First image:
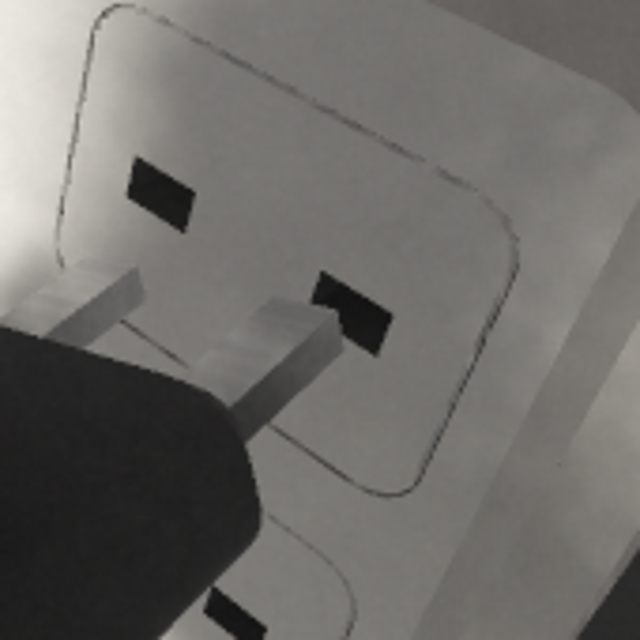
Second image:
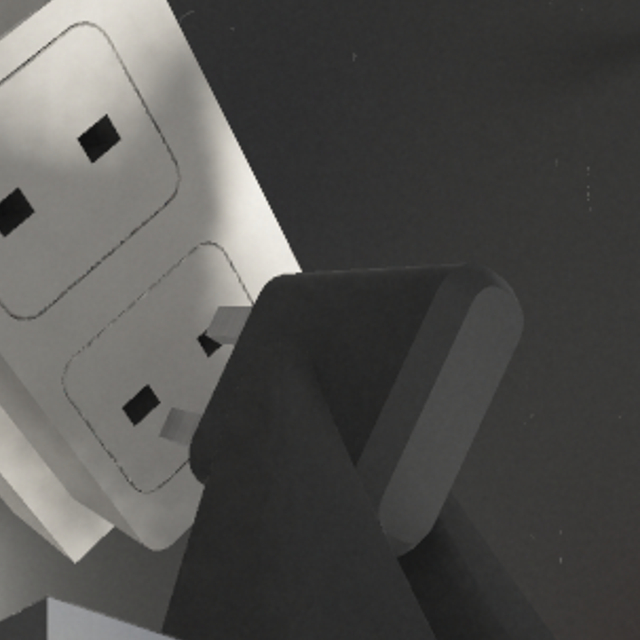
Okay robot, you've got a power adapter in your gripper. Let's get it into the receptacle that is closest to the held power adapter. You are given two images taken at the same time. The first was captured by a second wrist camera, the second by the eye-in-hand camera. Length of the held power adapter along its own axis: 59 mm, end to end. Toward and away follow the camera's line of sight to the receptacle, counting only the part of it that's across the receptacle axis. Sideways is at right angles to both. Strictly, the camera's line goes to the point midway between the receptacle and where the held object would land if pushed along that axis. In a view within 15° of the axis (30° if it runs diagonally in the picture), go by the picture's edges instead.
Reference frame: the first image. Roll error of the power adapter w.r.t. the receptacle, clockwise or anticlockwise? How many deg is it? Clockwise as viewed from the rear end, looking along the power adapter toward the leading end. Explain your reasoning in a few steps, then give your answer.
Across its leading end, its midline runs from (205,276) to (214,314)
Matched to the receptacle, that would run from (213,280) to (206,310)
So it's rolled about 25° anticlockwise
Answer: 25° anticlockwise

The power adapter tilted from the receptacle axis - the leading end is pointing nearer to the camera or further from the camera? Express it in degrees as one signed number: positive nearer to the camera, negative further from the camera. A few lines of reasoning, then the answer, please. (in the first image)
If it were straight, the power adapter would be seen about 47° from end-on
It's seen about 51° from end-on
Its rear end leans 51 - 47 = 4° further from the camera, so its leading end points nearer to the camera
Answer: +4

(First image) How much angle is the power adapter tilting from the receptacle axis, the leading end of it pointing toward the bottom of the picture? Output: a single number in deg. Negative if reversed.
-2
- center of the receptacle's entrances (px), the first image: (250,251)
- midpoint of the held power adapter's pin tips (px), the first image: (210,295)
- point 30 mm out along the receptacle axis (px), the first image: (38,403)
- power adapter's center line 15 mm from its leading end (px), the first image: (103,382)
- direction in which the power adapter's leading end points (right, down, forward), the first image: [0.69, -0.44, 0.57]
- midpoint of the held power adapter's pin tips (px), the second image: (194,375)
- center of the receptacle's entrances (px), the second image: (178,370)
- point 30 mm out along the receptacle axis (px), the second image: (277,395)
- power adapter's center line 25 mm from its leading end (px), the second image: (276,388)
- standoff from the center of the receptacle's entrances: 7.3 mm
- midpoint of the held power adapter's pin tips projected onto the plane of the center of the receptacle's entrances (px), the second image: (174,369)
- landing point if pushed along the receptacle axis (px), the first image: (255,262)
